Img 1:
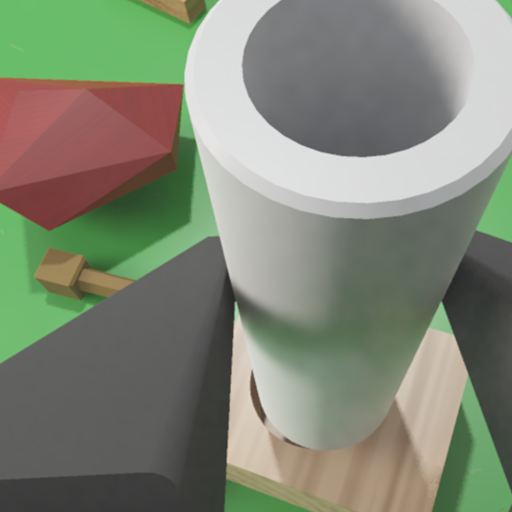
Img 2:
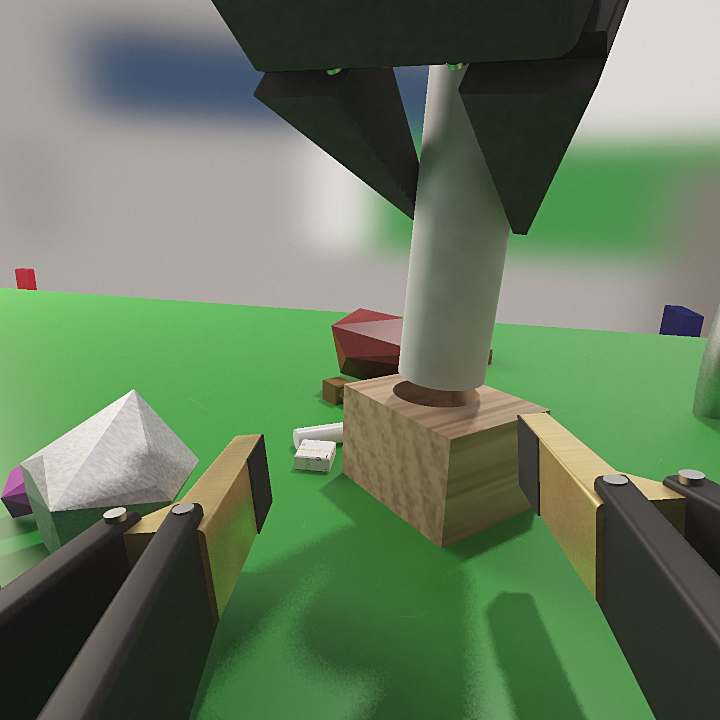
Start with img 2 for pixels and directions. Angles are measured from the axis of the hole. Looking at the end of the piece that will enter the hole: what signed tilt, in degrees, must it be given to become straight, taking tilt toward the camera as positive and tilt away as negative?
3°

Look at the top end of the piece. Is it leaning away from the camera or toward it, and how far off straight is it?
Toward the camera, 3 degrees

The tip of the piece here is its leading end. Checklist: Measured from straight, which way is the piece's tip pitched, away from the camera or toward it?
The tip is pitched 3° away from the camera.

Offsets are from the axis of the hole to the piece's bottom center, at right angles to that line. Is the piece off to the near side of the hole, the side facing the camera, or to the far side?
near

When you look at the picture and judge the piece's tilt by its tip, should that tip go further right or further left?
The tip should go further right.

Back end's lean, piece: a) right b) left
a

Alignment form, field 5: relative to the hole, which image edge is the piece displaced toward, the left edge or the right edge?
Right edge

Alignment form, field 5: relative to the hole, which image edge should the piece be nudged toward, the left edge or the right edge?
Left edge
